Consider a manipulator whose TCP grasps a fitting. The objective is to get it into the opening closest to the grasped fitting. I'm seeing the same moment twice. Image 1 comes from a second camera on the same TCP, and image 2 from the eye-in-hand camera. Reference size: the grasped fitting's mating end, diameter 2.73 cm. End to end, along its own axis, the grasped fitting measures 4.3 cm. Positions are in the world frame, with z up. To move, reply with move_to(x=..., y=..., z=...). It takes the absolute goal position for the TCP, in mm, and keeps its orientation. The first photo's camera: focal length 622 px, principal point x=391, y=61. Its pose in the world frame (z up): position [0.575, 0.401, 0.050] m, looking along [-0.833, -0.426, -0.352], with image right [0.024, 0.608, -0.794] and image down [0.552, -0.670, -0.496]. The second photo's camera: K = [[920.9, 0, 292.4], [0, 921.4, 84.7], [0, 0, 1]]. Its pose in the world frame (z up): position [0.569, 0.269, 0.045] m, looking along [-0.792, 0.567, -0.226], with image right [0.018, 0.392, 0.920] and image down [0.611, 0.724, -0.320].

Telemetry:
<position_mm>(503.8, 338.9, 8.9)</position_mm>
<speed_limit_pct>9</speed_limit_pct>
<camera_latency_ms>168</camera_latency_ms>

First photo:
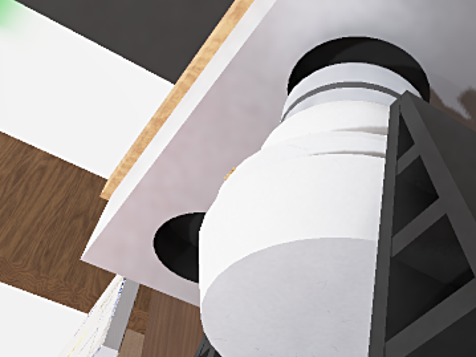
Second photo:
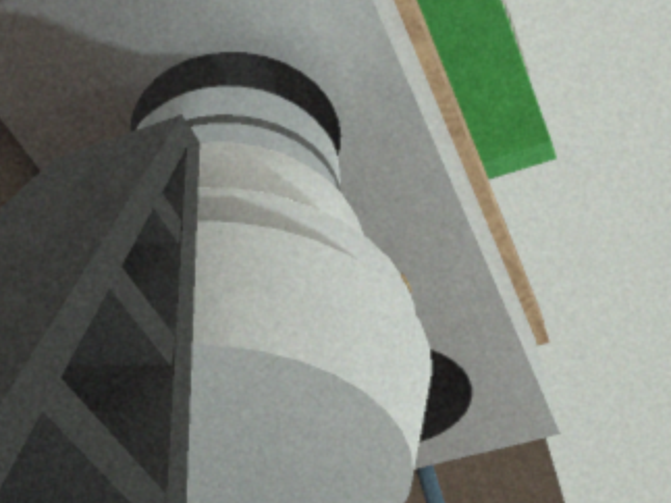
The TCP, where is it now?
(503.8, 338.9, 8.9)
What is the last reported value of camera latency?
168 ms
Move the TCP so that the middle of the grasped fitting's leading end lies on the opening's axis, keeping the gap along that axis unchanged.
move_to(x=503.8, y=339.3, z=8.9)
